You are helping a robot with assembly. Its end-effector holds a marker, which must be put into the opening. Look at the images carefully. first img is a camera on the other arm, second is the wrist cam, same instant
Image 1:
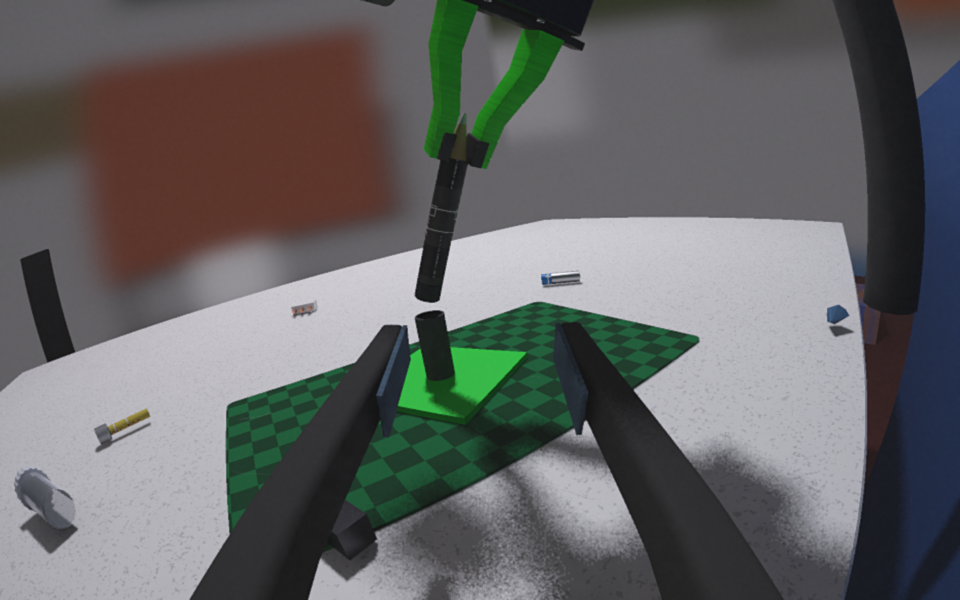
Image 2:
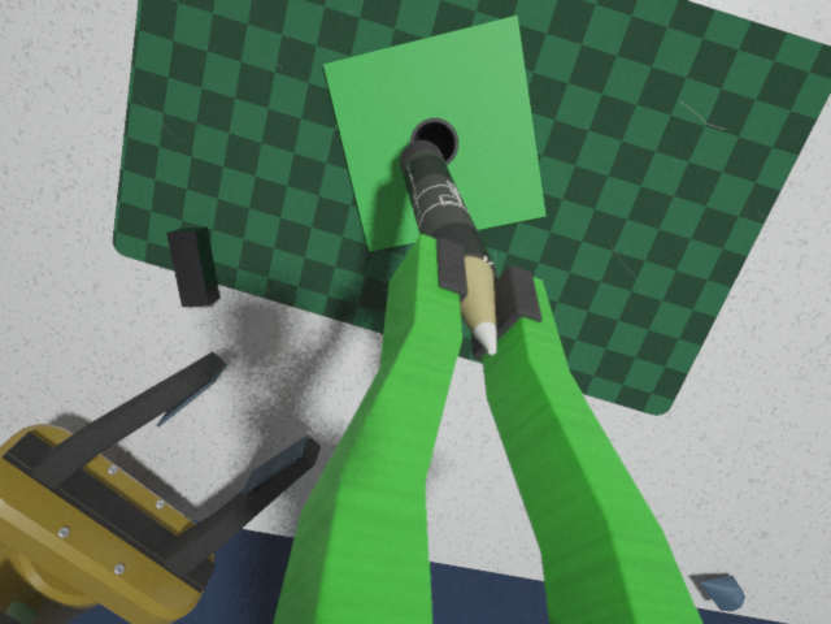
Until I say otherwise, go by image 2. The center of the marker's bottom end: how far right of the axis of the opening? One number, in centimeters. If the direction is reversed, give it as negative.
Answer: -0.49
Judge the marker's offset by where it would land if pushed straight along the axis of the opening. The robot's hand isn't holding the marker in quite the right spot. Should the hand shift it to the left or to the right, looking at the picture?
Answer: It should shift it to the right.
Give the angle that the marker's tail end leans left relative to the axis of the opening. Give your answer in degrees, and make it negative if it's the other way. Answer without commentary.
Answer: -11
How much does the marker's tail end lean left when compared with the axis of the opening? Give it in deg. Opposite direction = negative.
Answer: -11
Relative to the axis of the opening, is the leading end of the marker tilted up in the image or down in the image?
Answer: Up
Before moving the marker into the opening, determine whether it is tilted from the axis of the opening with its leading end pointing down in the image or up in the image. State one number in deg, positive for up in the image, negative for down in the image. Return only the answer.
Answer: 17
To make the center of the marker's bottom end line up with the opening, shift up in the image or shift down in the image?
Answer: Up
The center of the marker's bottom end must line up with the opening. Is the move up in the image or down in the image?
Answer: Up
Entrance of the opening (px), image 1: (429,314)
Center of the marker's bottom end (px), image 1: (426,298)
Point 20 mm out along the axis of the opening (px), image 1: (424,286)
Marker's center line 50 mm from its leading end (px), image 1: (441,225)
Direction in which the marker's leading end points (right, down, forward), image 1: [-0.21, 0.93, 0.29]
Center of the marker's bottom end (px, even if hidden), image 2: (420,160)
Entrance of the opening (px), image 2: (434,143)
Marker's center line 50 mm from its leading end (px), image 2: (440,213)
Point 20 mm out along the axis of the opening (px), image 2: (432,144)
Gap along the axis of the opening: 1.34 cm
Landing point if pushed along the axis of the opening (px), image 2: (422,159)
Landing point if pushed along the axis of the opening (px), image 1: (430,317)
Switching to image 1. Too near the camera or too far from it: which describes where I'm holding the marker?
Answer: Too near the camera.
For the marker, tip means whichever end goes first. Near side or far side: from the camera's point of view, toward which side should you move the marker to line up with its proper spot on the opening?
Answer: Far side
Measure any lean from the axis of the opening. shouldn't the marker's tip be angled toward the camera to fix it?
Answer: yes
